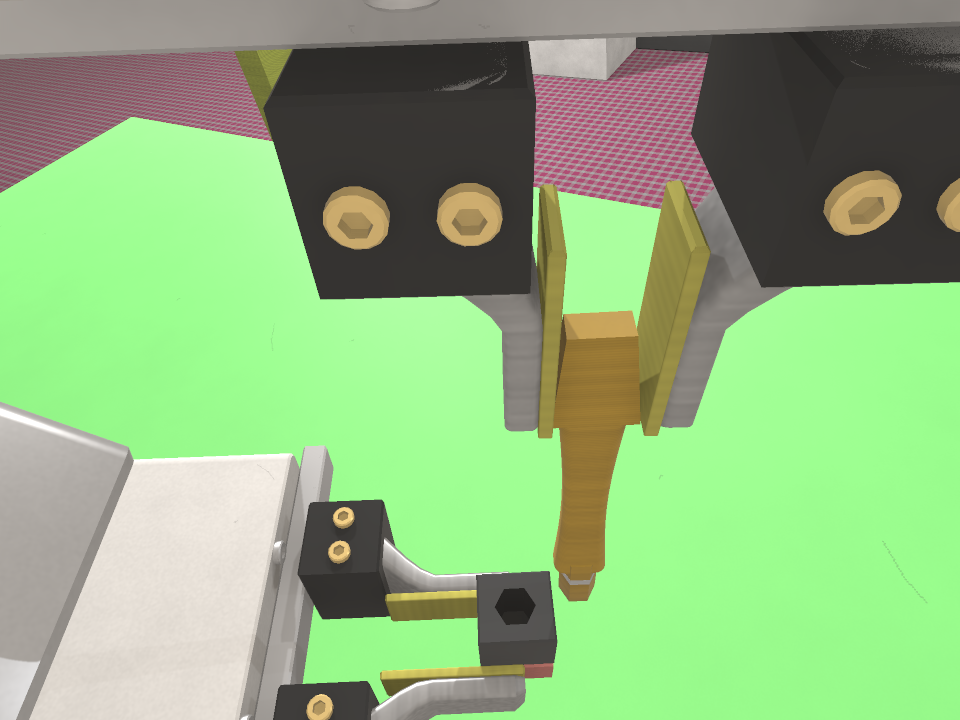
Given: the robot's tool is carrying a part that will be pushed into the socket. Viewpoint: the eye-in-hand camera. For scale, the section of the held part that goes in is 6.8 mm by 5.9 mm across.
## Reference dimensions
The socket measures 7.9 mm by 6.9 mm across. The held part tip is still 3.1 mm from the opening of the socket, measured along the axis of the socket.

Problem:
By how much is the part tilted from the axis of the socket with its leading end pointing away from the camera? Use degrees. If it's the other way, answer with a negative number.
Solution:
0
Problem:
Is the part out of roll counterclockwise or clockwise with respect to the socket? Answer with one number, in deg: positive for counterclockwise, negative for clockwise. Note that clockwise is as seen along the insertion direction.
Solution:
-2
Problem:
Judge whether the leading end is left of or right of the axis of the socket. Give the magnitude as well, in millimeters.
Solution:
Right, 11.1 mm
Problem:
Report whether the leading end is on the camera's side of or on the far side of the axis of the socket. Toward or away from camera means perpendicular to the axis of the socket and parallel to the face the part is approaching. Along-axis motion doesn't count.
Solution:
Far side
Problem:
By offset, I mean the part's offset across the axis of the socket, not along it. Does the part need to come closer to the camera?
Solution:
Yes.
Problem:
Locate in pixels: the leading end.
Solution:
(576, 586)
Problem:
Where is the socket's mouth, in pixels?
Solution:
(515, 606)
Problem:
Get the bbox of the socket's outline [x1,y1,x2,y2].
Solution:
[495, 588, 534, 624]
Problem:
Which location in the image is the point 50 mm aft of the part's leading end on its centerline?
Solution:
(590, 427)
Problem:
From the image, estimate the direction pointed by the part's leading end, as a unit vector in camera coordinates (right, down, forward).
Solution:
[0.07, 0.68, 0.73]
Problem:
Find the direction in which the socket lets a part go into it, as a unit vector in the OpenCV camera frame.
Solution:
[0.03, 0.68, 0.74]
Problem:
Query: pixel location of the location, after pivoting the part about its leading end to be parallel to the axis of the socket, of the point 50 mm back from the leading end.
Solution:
(605, 431)
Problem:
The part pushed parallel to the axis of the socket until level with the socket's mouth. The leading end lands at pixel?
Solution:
(575, 593)
